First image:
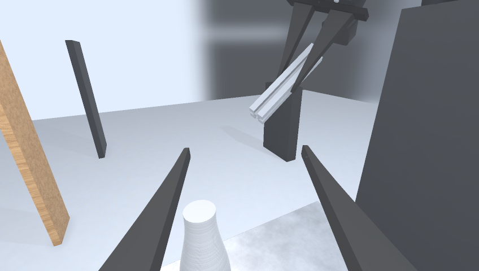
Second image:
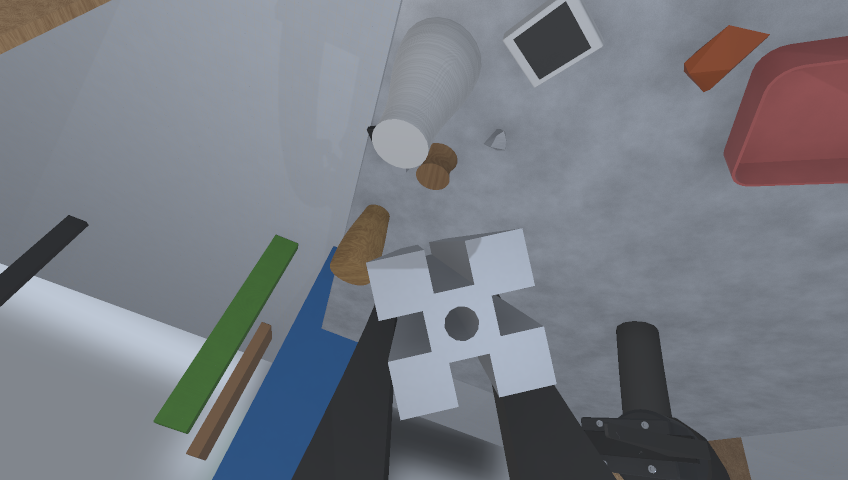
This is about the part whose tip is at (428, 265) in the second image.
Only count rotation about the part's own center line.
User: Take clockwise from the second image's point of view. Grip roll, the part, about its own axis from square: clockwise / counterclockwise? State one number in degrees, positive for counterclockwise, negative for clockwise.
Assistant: +11

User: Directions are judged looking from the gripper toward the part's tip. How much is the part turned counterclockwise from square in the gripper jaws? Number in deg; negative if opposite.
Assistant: +11

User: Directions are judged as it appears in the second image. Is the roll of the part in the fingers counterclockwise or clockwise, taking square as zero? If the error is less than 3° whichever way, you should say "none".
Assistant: Counterclockwise
